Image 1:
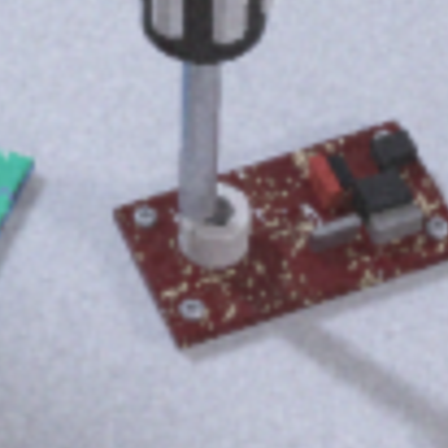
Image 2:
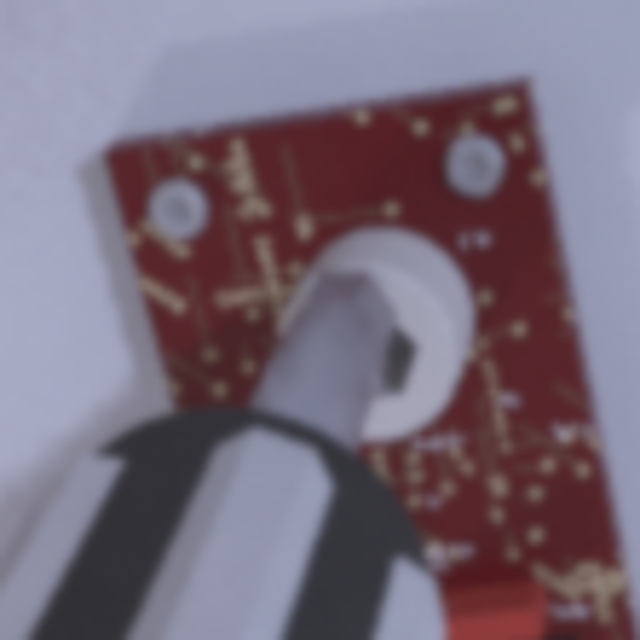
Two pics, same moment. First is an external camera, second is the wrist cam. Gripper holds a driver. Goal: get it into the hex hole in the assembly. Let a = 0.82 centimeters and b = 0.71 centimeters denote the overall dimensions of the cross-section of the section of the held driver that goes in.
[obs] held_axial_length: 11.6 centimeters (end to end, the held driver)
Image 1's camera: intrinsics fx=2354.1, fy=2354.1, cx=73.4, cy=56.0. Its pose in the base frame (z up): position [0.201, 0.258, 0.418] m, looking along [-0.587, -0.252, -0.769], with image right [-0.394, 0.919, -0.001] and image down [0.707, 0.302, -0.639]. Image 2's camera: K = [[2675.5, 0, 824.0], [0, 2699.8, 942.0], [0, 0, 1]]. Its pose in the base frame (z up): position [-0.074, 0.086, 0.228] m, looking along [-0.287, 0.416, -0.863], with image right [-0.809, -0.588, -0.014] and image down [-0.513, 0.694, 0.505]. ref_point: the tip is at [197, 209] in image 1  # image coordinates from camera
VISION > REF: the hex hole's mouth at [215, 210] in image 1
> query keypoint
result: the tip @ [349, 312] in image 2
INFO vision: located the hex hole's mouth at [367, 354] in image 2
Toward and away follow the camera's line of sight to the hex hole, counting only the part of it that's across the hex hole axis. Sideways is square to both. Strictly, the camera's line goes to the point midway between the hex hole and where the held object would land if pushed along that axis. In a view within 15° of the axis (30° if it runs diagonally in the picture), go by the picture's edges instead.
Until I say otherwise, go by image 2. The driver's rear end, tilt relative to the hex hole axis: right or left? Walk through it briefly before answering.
Tip at [349, 312]
50 mm back along its center line: [260, 539]
If it were straight, that would be at [222, 543]
The difference has a component of 31.8 px right
At about 15.65 px/mm, that's 31.8 / 15.65 = 2.0 mm
Its rear end leans asin(2.0 / 50) = 2° that way, so its tip points left
Answer: right

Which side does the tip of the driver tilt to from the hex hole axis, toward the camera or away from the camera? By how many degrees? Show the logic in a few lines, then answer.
If it were straight, the driver would be seen about 20° from end-on
It's seen about 18° from end-on
Its rear end leans 20 - 18 = 2° toward the camera, so its tip points away from the camera
Answer: 2° away

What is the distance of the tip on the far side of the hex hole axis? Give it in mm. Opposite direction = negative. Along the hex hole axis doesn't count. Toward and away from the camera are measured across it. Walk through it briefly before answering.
Image 2: tip at [349, 312], hex hole at [367, 354]
Image 1: tip at [197, 209], hex hole at [215, 210]
Let g be the gap along the axis, d the offset away from image 2's camera, and s the offset to the right in image 2
s ≈ -2.9 mm
In image 2 it looks -2.3 mm out along the axis: 0.35 g + 0.94 d + 0.02 s = -2.3
In image 1 it looks -0.1 mm out along the axis: 0.59 g - 0.18 d + 0.79 s = -0.1
Solving: g = 2.7 mm, d = -3.4 mm
Answer: -3.4

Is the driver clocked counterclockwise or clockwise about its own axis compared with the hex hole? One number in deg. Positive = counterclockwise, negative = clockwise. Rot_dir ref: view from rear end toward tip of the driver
-8
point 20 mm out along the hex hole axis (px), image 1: [220, 153]
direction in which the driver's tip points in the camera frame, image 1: [0.02, 0.68, 0.74]
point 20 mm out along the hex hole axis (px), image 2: [326, 437]
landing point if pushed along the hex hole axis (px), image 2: [354, 302]
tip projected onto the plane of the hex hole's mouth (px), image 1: [196, 216]

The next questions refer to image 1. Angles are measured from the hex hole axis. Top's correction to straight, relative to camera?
3° toward the camera.

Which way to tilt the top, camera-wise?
Toward the camera.

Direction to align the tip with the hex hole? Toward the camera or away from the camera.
away

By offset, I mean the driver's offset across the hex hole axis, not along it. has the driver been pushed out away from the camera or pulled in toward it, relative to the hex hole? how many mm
pulled in toward the camera, 2.0 mm
